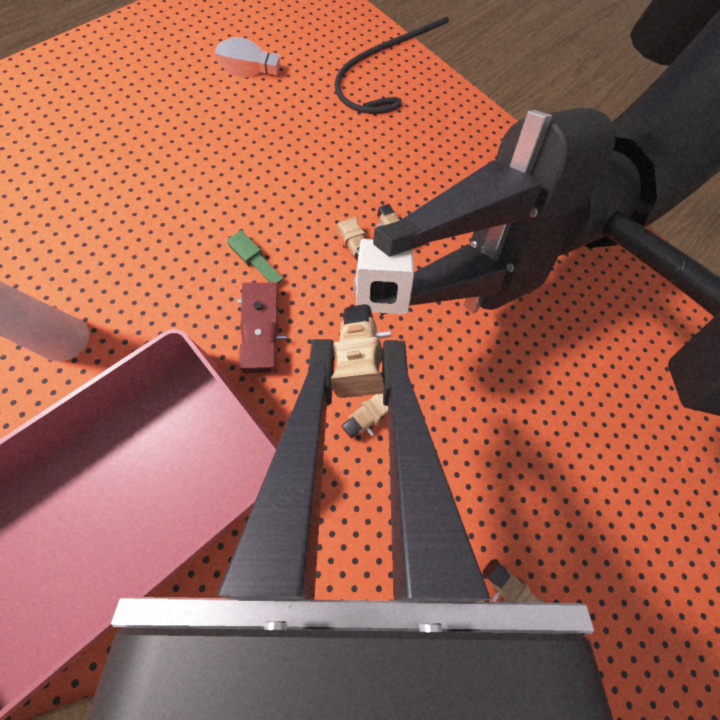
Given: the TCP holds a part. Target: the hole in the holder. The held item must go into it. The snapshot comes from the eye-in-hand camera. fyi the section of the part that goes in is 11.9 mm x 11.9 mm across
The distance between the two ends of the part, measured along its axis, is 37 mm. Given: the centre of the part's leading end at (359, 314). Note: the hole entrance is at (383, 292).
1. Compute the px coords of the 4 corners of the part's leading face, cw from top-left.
(343, 307), (369, 303), (374, 321), (349, 324)
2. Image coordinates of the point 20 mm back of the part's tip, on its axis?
(358, 350)
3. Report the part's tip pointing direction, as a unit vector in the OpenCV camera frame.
[0.01, -0.80, 0.60]
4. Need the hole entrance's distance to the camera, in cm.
16.6 cm
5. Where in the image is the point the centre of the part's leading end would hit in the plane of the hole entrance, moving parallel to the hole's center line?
(361, 293)
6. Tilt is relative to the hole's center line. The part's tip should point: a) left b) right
b
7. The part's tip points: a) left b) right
a
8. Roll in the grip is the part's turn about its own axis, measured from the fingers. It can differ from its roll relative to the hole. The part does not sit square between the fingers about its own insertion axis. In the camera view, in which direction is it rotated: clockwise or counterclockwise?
Counterclockwise
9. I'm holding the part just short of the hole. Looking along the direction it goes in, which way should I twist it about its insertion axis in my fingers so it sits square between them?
Clockwise
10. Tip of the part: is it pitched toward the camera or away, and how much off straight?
Toward, 4°
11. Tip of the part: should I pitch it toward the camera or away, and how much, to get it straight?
Away, 4°
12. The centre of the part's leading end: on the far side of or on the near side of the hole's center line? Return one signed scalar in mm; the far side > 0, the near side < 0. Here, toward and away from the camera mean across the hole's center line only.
1.2
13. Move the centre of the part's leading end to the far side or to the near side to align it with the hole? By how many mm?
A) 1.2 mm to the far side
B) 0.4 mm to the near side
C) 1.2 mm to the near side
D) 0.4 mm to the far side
C
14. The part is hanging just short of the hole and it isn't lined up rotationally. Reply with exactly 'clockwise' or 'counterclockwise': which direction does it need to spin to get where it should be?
clockwise
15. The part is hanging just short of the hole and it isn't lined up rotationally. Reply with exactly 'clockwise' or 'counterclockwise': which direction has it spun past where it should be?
counterclockwise
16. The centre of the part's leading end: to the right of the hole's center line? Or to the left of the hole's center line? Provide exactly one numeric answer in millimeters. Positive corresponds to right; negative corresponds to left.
-10.3
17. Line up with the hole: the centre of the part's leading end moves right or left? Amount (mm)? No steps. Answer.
10.3 mm right
